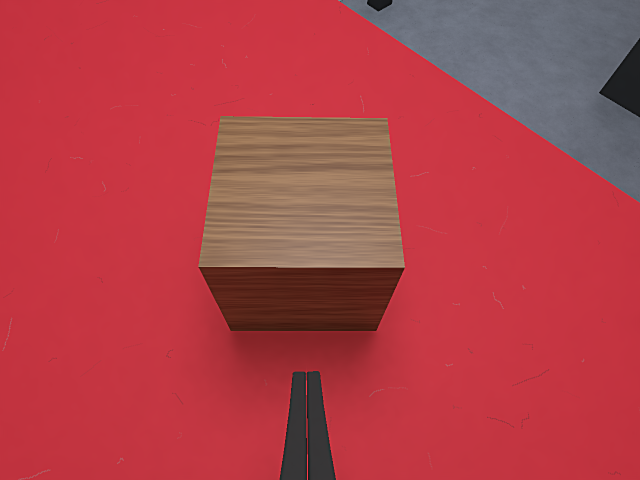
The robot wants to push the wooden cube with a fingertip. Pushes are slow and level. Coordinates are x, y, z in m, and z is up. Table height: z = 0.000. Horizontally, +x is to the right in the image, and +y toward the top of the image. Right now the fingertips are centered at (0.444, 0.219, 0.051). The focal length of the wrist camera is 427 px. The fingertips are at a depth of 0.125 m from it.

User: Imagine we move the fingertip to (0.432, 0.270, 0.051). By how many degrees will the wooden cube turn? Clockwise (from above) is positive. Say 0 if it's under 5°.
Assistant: 11

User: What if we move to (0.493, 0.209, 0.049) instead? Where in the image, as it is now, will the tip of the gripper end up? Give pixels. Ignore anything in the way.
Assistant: (476, 421)

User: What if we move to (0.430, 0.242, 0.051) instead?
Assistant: (264, 307)
